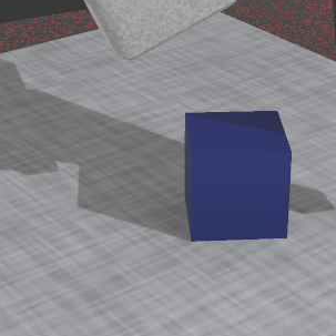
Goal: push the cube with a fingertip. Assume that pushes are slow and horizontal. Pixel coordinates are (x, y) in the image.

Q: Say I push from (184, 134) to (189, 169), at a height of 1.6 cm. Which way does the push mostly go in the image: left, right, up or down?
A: down

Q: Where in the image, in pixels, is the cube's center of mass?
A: (235, 174)

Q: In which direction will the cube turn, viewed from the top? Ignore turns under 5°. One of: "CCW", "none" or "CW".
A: CCW
